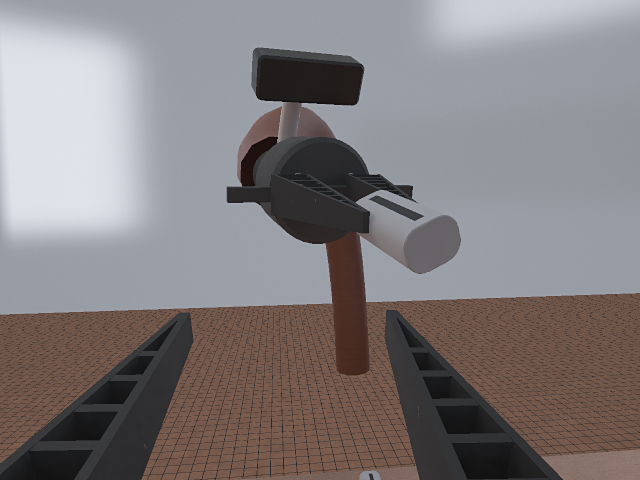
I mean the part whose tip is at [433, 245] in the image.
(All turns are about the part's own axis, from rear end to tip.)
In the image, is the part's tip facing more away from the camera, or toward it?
Toward
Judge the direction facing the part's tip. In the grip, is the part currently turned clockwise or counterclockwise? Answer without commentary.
Counterclockwise
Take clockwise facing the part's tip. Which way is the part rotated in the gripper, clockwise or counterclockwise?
Counterclockwise
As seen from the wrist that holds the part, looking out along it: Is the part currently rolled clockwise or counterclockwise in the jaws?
Clockwise
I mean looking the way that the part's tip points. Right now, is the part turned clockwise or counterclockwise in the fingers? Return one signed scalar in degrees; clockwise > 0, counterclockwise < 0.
24
